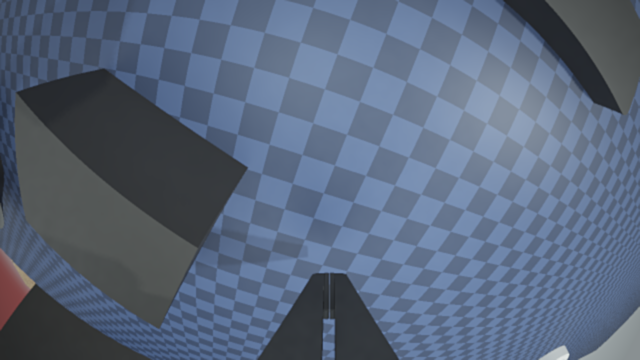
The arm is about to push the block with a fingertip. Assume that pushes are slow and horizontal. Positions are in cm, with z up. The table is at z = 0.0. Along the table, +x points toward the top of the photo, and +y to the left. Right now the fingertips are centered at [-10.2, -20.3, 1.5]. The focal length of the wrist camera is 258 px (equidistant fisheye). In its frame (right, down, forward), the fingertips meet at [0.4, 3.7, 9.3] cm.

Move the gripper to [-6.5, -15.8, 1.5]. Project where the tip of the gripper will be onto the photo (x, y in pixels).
[193, 189]

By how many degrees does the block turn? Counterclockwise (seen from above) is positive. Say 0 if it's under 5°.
16

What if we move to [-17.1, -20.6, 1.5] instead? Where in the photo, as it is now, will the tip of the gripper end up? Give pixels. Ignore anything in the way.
[330, 352]
